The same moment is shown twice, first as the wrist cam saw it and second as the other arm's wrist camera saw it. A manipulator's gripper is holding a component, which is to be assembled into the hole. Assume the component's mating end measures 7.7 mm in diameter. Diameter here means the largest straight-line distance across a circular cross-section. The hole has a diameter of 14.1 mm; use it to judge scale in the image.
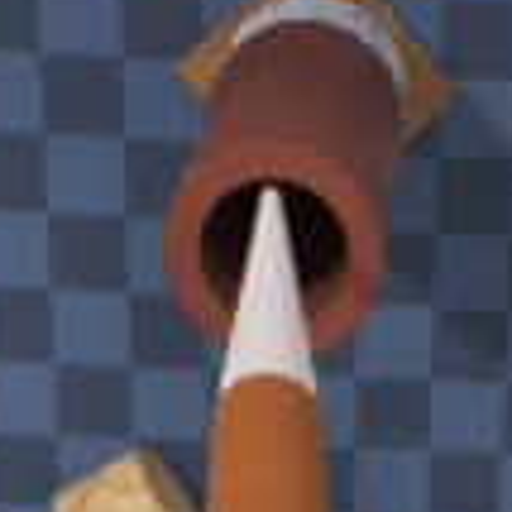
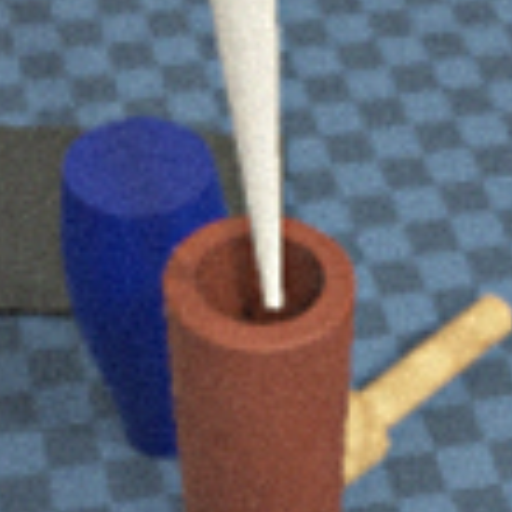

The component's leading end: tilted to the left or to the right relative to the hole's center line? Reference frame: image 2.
right
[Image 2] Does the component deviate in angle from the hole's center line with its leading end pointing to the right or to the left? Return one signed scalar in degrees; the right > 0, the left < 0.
5
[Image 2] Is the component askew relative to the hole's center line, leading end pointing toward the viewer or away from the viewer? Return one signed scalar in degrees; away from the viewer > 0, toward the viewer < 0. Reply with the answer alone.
-7
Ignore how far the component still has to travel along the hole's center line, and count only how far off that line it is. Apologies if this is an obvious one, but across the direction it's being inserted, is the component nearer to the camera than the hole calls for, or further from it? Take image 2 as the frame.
nearer
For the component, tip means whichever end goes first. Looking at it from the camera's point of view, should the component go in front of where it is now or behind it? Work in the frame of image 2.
behind
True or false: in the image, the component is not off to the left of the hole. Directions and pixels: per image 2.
True
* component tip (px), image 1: [271, 197]
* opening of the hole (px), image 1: [274, 254]
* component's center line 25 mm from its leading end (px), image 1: [270, 300]
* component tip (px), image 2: [273, 303]
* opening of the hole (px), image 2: [260, 278]
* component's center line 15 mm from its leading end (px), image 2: [260, 170]
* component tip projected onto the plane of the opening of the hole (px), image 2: [273, 314]
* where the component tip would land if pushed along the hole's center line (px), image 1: [272, 193]
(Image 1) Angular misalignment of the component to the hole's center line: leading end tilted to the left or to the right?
left
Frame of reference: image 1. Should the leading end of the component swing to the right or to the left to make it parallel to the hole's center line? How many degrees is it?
2 degrees right
